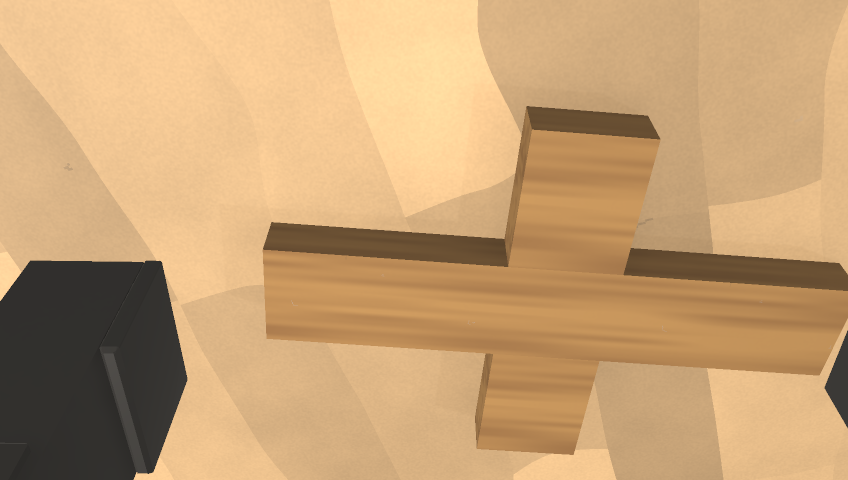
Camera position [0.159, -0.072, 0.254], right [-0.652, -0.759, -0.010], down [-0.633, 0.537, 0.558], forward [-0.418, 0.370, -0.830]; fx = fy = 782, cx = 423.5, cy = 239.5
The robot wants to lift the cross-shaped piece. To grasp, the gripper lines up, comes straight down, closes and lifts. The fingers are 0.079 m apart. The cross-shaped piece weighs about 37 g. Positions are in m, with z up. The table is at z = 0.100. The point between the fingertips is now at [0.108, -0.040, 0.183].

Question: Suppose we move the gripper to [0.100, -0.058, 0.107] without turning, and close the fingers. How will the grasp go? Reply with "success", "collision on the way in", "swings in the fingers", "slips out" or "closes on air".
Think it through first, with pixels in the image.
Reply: Open fingertips: [371, 45] and [778, 50]
Their height above the table: 0.007 m
Way in: clear.
Between the pads: nothing. They close 0.006 m to the side of it.
Answer: closes on air

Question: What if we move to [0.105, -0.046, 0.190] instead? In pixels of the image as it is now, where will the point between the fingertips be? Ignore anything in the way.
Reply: [579, 358]

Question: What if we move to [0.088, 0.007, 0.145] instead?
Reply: [361, 380]
